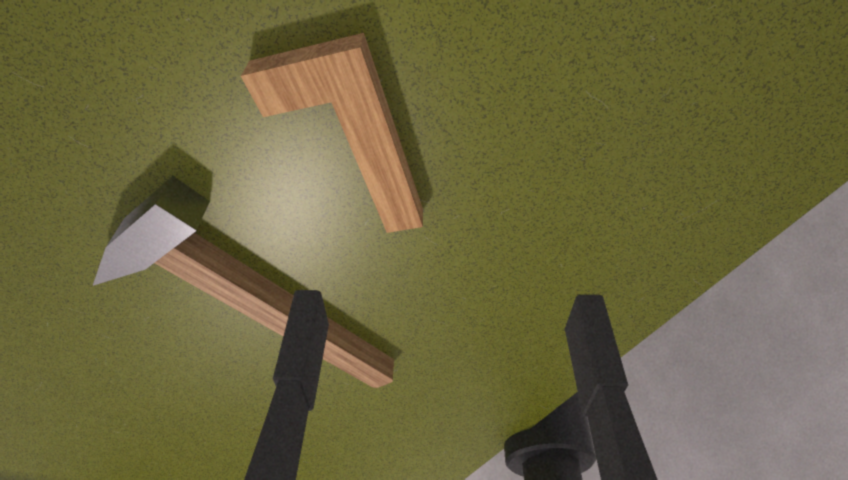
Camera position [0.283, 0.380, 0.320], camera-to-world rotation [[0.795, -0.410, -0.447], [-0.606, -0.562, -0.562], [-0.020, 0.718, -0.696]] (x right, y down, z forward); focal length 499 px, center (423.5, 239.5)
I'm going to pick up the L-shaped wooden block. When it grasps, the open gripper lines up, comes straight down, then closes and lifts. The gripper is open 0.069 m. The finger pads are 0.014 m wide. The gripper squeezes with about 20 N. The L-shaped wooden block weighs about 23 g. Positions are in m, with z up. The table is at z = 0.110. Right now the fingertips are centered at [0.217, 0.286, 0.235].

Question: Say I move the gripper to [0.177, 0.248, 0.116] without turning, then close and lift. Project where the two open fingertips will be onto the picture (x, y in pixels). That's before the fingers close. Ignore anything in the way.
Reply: [358, 186] and [489, 188]

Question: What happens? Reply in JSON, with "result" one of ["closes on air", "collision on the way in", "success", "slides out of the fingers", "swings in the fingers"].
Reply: {"result": "success"}

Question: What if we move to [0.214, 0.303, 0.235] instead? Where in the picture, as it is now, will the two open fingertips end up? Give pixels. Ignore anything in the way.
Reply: [269, 280] and [528, 284]

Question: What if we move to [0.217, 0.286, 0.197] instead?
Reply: [343, 216] and [548, 218]
